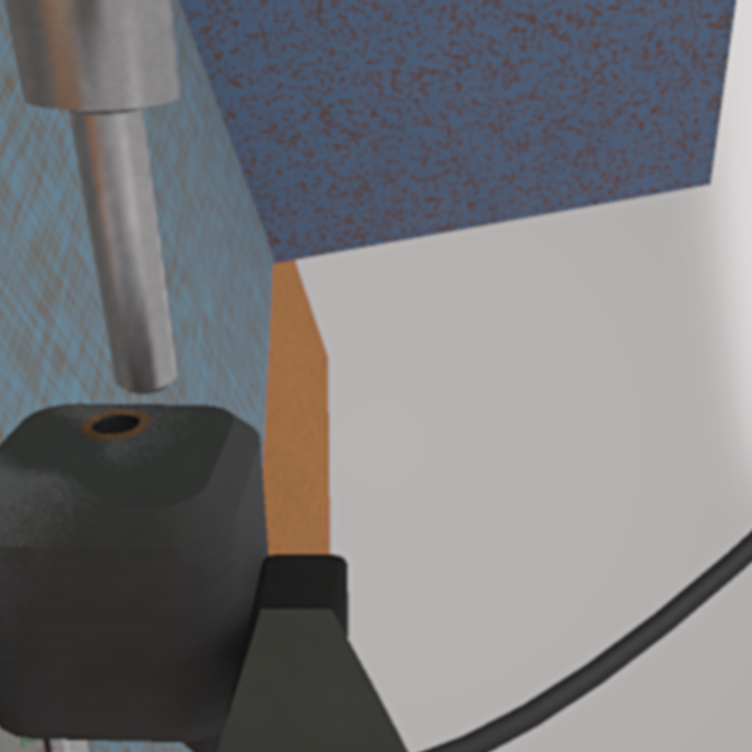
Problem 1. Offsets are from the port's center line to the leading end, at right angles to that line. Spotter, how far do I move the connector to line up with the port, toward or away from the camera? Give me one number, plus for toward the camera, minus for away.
-18.7 mm
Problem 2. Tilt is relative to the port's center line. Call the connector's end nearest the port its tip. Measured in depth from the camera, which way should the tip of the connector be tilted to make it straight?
Toward the camera
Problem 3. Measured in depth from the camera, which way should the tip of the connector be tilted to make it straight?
Toward the camera
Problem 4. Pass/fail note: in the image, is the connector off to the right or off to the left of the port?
Off to the right
